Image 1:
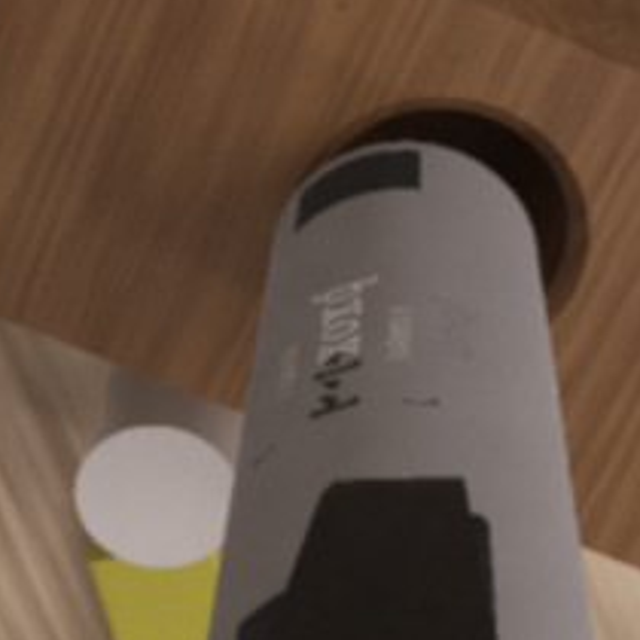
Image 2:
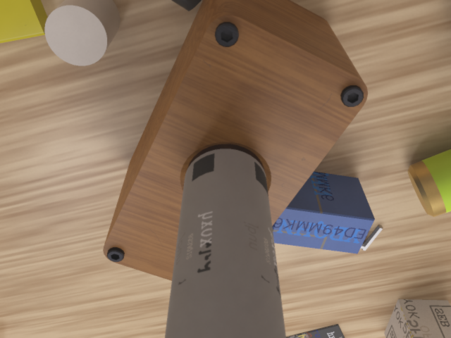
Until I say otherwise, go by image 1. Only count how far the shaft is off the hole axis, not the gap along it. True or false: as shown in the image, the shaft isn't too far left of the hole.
False
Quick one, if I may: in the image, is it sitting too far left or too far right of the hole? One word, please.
left
